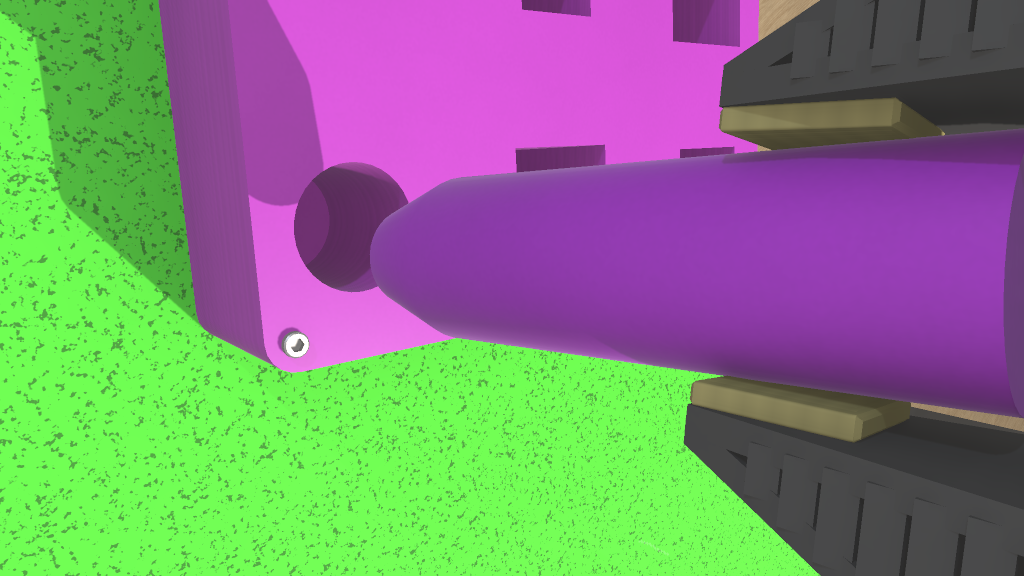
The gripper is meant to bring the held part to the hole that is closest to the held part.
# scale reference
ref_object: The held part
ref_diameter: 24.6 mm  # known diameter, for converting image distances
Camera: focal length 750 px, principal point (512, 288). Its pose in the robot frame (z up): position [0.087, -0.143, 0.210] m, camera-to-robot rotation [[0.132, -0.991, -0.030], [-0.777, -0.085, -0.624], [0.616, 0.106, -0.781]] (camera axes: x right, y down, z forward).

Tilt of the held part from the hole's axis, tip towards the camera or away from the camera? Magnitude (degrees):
7° towards
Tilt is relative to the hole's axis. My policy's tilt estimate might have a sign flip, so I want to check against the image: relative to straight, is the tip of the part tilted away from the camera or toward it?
The tip is tilted toward the camera.
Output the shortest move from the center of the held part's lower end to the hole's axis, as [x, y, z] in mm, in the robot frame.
[4.0, -1.2, 0.0]
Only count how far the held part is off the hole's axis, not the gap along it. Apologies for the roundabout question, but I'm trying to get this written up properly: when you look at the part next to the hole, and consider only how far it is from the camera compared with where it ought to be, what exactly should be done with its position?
Move it farther from the camera
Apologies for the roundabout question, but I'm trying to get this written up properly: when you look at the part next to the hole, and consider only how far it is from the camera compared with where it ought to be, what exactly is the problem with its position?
It's too close to the camera
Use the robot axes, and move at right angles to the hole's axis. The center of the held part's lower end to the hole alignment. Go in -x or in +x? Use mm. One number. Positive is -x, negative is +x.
-4
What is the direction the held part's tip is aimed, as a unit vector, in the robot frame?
[-0.07, 0.12, -0.99]
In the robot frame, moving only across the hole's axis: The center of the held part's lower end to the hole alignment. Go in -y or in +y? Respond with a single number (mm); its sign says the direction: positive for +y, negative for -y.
-1
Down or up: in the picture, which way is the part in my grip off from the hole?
down
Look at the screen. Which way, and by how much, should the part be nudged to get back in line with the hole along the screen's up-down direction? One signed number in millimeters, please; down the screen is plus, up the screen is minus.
-4 mm
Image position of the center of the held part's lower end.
(409, 256)
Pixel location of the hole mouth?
(356, 227)
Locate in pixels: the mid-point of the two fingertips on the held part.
(739, 260)
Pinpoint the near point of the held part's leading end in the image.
(369, 252)
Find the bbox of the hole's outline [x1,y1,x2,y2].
[293, 162, 412, 292]
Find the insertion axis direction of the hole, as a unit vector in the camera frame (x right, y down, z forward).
[-0.62, -0.11, 0.78]
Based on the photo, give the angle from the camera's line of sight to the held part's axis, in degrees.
37
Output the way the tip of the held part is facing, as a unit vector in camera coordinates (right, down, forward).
[-0.71, -0.05, 0.70]
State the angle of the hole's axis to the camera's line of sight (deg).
26
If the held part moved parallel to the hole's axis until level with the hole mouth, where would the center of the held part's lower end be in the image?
(348, 247)
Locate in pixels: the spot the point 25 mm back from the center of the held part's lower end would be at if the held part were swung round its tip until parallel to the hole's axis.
(499, 269)
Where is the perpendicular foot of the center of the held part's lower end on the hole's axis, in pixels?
(418, 233)
